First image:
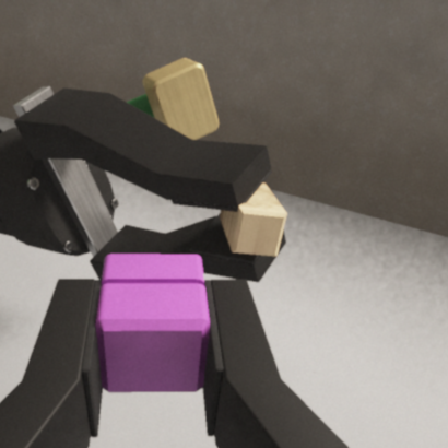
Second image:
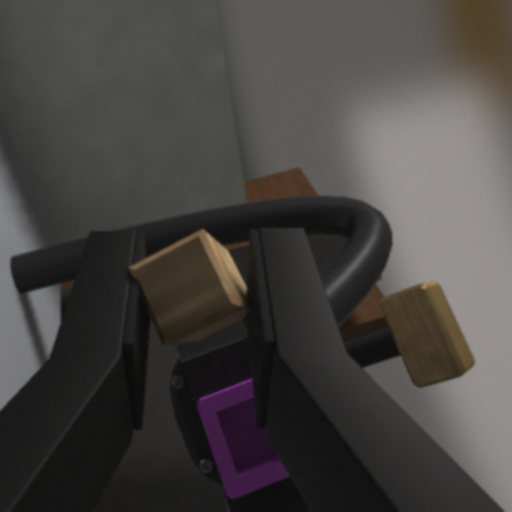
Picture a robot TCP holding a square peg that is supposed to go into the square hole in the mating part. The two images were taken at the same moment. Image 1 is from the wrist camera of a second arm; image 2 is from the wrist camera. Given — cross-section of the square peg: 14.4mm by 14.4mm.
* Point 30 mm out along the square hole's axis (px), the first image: (153, 227)
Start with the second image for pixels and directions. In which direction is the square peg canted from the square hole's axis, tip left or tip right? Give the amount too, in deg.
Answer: 11 degrees right
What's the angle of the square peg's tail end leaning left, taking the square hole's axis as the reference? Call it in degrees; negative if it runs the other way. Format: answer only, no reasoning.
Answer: 11
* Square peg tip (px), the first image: (259, 234)
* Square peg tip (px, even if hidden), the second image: (213, 295)
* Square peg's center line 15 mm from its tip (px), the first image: (250, 216)
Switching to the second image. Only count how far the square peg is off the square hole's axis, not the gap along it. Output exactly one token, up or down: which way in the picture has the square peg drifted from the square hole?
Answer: up
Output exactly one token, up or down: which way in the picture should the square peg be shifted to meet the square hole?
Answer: down
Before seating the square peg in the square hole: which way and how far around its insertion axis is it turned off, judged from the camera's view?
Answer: counterclockwise 6°
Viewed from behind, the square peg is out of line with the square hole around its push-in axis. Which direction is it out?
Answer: Counterclockwise
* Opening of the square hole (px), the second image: (256, 432)
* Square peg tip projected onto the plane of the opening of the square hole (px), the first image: (277, 291)
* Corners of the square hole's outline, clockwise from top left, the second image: (215, 412), (274, 389), (298, 453), (238, 477)
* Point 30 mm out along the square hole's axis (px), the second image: (271, 448)
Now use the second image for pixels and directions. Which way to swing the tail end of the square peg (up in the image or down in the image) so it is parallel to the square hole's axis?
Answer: Up
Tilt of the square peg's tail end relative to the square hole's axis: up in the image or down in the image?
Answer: Down
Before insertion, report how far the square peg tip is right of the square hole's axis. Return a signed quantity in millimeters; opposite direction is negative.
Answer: -11.1
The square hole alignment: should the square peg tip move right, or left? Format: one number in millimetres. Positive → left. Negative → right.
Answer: -11.1
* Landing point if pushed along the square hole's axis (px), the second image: (211, 307)
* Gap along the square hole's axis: 26.3 mm
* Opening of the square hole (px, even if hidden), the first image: (153, 291)
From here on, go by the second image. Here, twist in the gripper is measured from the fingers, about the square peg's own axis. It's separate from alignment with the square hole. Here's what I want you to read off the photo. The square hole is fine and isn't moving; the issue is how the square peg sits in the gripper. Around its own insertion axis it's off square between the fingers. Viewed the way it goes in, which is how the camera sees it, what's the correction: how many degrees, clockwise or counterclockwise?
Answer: 25 degrees clockwise
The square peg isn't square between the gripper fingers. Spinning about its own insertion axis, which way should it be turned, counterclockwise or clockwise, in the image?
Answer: clockwise
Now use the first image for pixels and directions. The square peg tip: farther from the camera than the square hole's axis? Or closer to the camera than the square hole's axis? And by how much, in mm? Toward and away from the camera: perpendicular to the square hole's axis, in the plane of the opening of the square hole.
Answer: 6.5 mm farther
